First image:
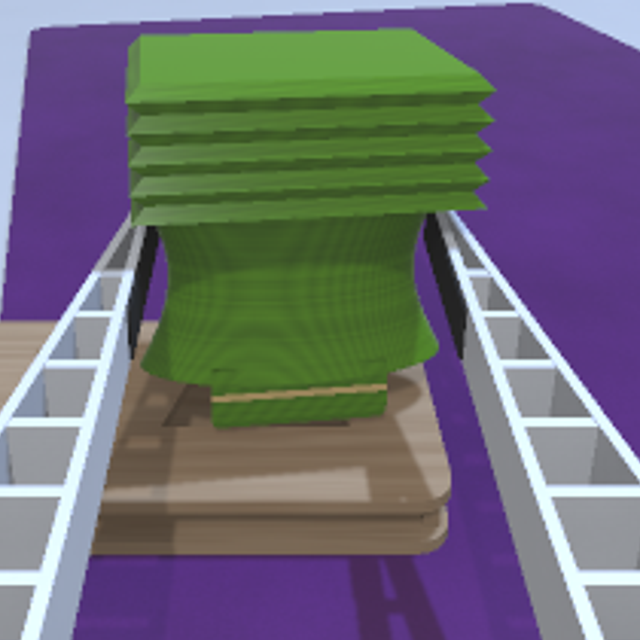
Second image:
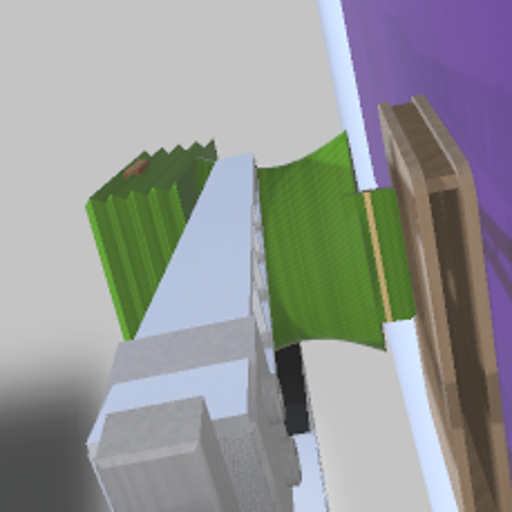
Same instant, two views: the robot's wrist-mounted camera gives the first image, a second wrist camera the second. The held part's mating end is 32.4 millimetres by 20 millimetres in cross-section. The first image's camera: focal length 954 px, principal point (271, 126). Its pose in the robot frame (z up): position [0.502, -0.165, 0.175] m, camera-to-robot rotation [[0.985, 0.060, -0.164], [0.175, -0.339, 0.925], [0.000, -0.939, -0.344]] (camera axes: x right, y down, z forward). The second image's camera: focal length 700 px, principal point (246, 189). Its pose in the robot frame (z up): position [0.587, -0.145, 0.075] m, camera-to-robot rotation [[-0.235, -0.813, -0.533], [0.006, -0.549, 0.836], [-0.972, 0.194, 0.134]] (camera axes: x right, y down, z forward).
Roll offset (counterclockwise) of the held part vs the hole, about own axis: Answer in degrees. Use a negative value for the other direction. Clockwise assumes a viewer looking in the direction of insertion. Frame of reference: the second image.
7.4

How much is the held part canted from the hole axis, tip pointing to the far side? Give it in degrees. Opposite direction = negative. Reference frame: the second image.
-3.5

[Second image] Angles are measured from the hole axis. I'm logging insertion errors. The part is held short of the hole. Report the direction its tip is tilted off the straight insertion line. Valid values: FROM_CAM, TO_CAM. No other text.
TO_CAM

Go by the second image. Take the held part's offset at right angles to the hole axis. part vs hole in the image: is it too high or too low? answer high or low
high

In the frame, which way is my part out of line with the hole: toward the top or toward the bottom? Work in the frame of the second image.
top

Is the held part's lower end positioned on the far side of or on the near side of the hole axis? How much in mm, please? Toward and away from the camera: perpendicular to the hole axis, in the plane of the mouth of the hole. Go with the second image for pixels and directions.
Near side, 6.0 mm

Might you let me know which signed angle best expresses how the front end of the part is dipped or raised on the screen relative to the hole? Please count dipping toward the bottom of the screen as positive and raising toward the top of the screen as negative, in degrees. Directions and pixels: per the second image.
+1.9°
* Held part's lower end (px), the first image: (291, 394)
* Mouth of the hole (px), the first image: (256, 390)
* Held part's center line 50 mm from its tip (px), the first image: (293, 148)
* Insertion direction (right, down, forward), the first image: [0.00, 0.94, 0.34]
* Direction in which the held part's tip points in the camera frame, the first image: [0.00, 0.96, 0.28]
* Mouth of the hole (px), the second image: (410, 256)
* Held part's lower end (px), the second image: (403, 239)
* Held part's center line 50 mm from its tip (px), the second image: (205, 268)
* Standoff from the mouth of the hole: 1.3 mm
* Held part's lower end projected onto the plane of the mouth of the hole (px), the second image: (408, 238)
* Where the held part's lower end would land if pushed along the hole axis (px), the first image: (291, 399)

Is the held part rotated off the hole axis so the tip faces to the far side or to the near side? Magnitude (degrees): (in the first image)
Near side, 4.0°
